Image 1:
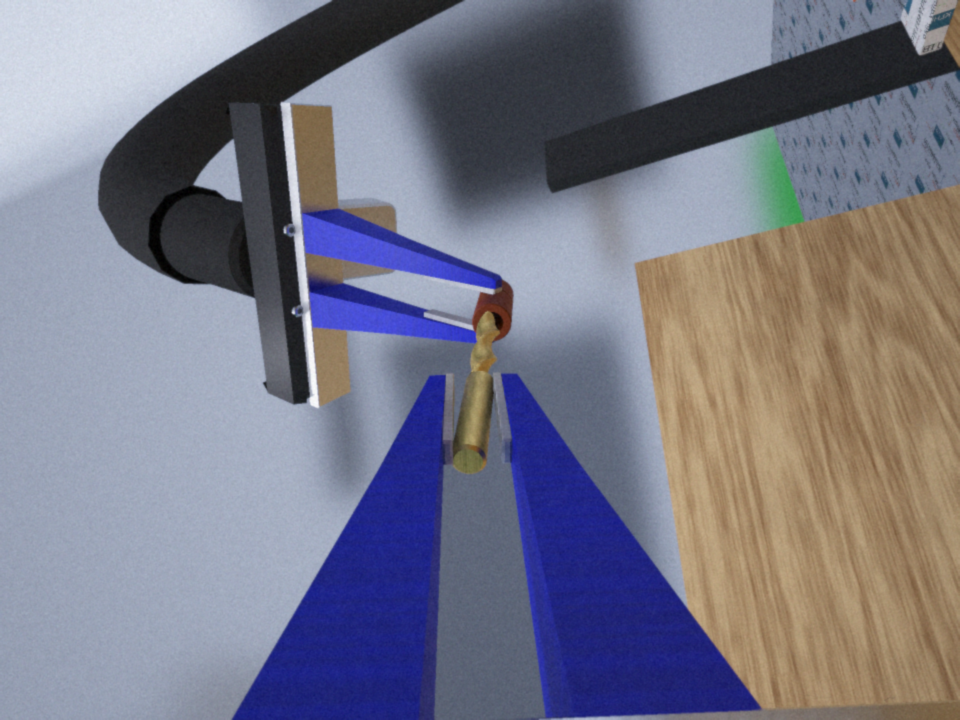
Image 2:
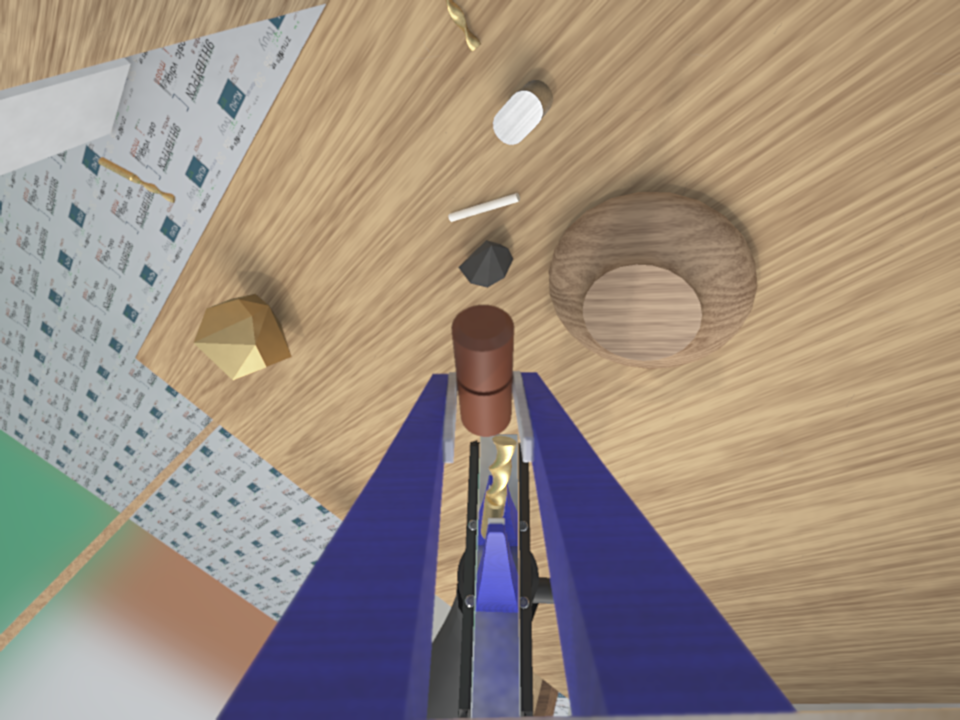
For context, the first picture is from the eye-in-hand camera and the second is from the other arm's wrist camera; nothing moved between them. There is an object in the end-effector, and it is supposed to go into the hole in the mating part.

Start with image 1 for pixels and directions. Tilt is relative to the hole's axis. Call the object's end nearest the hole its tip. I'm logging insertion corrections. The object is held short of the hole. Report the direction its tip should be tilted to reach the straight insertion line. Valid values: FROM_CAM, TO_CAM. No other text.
FROM_CAM

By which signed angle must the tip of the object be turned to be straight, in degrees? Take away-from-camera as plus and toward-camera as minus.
+4°

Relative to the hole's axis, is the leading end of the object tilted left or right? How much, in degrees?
left, 1°

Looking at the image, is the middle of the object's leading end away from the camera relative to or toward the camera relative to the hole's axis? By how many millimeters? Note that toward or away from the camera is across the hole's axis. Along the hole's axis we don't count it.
toward, 4.6 mm

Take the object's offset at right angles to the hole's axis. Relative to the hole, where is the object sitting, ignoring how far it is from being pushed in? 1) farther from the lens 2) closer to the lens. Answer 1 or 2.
2
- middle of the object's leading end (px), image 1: (489, 321)
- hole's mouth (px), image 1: (491, 323)
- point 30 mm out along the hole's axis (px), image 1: (485, 357)
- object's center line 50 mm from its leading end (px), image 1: (476, 410)
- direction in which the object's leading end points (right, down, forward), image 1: [0.07, -0.44, 0.89]
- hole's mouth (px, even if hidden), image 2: (486, 415)
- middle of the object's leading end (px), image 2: (504, 440)
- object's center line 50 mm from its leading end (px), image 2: (493, 513)
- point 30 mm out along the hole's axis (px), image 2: (488, 470)
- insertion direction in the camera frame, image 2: [-0.03, -0.62, -0.79]
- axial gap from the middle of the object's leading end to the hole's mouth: 13.0 mm
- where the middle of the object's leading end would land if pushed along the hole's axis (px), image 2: (504, 415)
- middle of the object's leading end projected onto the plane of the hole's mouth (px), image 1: (492, 309)

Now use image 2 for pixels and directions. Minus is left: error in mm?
4.7 mm

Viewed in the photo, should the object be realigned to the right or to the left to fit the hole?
Left
